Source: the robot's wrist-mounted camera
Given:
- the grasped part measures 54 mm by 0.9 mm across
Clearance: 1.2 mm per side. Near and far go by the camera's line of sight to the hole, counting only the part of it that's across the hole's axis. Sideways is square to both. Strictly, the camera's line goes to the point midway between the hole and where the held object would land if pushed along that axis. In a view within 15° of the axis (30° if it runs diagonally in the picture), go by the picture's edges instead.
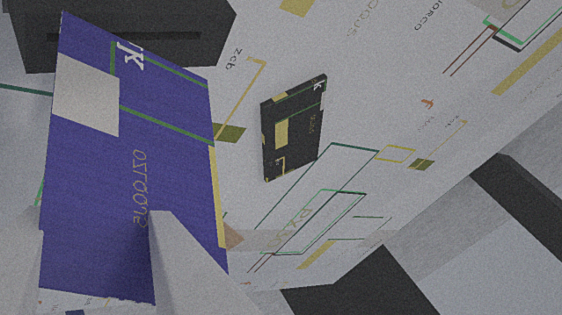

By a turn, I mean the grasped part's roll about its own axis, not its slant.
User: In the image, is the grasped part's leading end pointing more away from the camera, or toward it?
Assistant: Away
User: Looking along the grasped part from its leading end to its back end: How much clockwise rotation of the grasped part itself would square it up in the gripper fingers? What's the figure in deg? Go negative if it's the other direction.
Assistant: 24
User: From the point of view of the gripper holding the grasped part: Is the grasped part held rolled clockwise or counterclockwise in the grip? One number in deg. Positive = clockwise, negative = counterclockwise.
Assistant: 24
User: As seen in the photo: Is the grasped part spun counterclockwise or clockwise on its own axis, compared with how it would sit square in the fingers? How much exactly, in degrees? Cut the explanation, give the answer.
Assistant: Clockwise, 24 degrees
